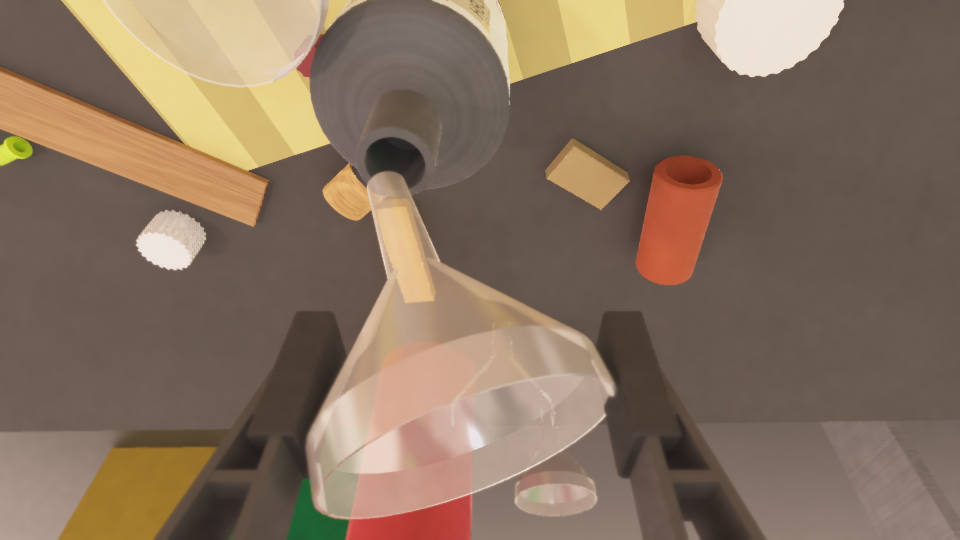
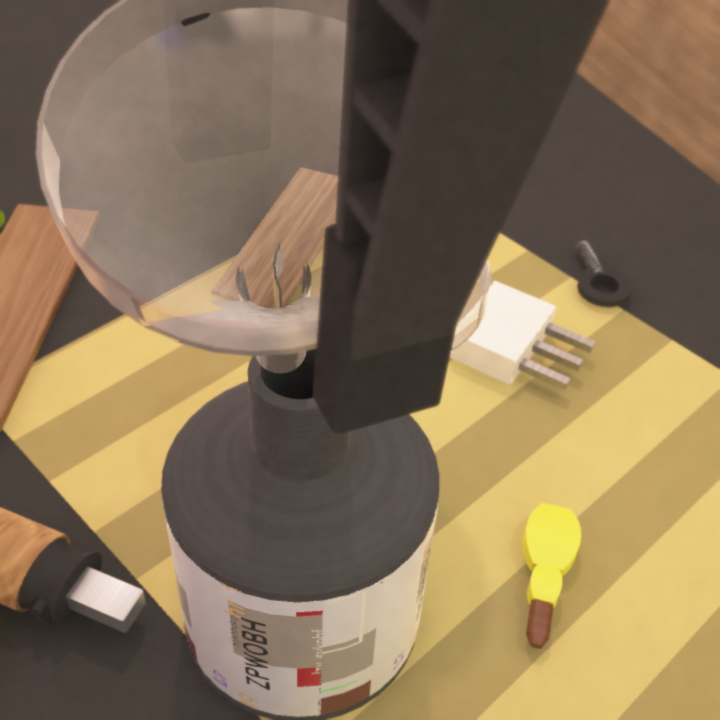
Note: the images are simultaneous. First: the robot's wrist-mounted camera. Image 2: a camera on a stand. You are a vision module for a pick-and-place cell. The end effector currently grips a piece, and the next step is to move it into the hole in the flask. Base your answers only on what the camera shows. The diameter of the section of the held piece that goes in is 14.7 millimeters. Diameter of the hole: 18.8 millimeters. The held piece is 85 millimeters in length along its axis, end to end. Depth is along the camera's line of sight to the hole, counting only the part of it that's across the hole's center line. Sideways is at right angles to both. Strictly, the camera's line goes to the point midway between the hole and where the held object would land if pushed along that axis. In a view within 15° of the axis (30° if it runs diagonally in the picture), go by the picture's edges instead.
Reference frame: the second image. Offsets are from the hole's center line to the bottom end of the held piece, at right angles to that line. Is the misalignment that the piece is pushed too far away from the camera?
Yes
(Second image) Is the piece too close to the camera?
No.
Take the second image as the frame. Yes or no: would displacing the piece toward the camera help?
Yes
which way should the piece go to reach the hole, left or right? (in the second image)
right
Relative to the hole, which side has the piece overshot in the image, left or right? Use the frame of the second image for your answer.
Left
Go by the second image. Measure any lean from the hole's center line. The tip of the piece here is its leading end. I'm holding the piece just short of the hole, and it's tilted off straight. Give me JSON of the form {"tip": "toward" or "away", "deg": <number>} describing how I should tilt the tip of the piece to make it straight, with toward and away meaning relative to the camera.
{"tip": "toward", "deg": 22}
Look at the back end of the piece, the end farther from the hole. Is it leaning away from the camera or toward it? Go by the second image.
Toward it
